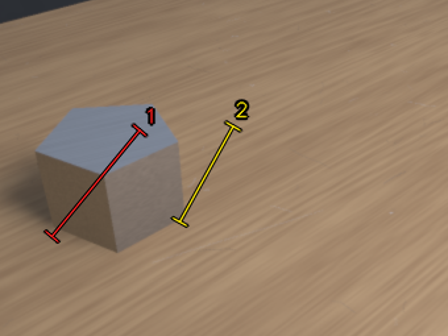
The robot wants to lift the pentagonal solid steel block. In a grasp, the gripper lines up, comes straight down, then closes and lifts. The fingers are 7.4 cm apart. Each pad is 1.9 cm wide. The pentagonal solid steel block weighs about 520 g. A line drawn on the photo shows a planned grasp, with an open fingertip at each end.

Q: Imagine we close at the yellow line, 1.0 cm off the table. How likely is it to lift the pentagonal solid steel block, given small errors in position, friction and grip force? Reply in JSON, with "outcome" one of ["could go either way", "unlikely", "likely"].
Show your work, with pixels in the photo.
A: Open fingertips: (179, 221) and (233, 126)
Way in: clear.
The fingers overlap it by 2.7 cm from their tips.
They only catch its edge, so the first finger pushes it aside.
Answer: {"outcome": "unlikely"}
